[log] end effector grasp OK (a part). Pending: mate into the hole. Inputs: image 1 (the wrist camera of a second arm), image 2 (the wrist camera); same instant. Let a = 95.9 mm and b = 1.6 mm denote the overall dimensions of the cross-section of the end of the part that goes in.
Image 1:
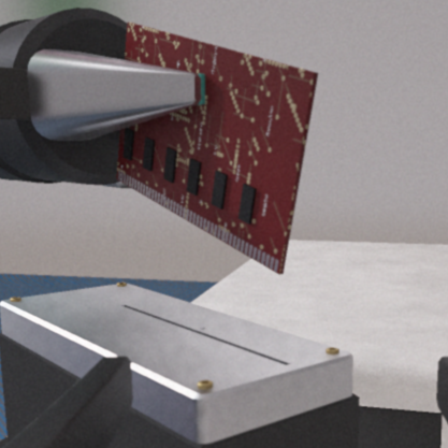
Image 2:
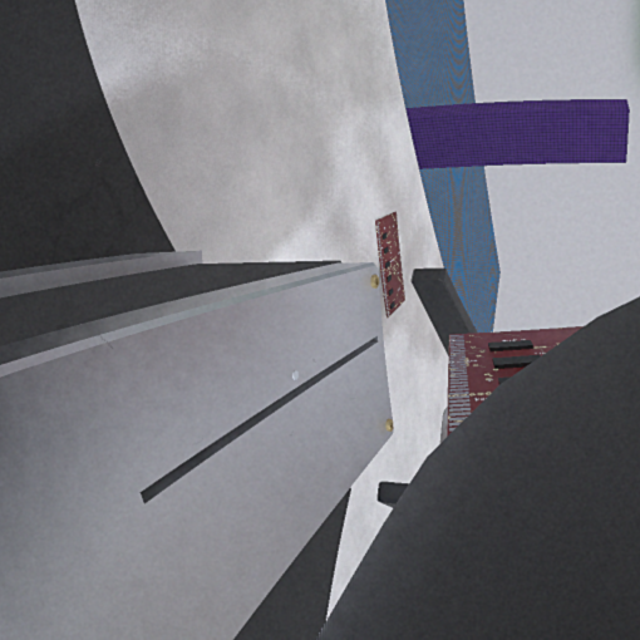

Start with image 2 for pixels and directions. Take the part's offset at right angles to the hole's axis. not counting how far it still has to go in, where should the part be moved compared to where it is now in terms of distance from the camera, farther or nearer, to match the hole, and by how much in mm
farther, 5.1 mm

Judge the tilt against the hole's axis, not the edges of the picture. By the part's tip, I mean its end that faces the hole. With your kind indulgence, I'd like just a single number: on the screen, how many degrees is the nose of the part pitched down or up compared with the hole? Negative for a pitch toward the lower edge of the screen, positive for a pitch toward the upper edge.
-5.1°

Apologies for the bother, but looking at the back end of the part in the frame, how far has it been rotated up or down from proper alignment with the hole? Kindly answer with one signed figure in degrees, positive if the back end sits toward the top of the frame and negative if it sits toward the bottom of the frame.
+5.1°

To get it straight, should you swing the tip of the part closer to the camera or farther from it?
farther
